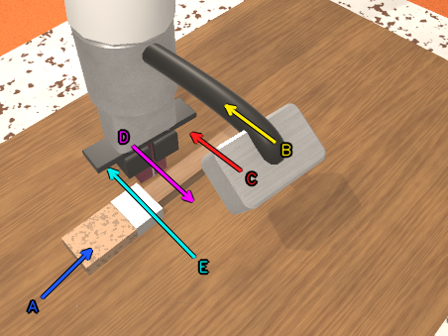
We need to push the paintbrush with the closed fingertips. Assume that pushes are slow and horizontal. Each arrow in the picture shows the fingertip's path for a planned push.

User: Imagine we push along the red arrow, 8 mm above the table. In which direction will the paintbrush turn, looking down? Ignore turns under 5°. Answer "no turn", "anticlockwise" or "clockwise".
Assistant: anticlockwise
